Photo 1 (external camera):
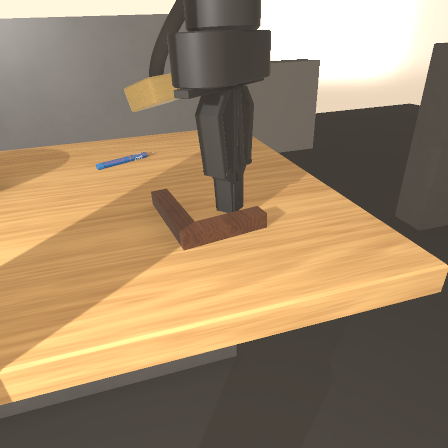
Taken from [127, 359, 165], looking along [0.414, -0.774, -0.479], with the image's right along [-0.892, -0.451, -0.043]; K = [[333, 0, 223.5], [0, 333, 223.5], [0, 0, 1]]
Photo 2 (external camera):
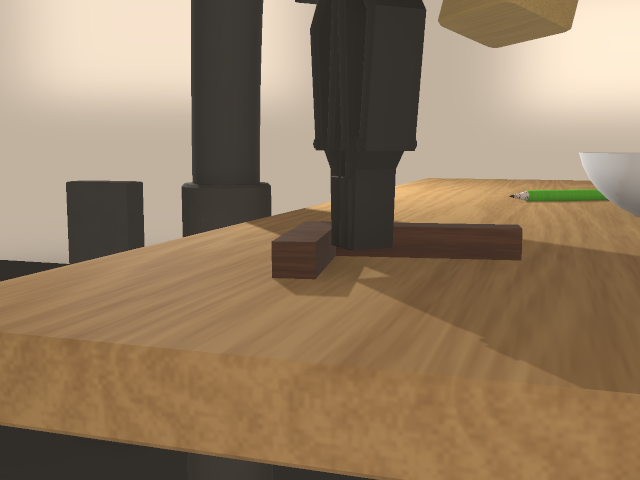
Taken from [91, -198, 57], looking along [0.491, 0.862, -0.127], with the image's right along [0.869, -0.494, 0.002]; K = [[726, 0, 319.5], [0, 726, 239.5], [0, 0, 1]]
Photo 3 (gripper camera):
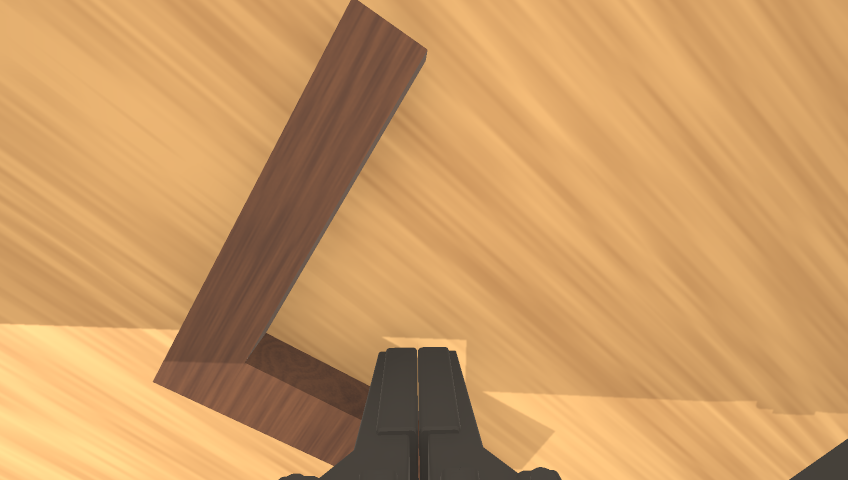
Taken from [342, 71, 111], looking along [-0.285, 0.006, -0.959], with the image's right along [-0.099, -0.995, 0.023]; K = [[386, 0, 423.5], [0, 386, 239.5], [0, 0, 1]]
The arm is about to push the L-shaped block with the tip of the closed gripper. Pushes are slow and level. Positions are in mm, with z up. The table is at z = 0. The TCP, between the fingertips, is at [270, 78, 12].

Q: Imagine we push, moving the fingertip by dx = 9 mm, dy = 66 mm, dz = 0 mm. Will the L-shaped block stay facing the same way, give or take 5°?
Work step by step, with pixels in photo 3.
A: The push goes from [417, 380] to [191, 377].
In photo 3, it goes mostly left.
The center of mass is at [308, 306]. Projected to the push's height, it's at [304, 312].
The push's line passes below the center of mass.
Pushing left, below the center of mass, turns it clockwise.
Answer: No.

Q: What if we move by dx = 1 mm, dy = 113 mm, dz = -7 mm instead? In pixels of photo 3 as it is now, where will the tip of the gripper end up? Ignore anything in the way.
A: [64, 397]
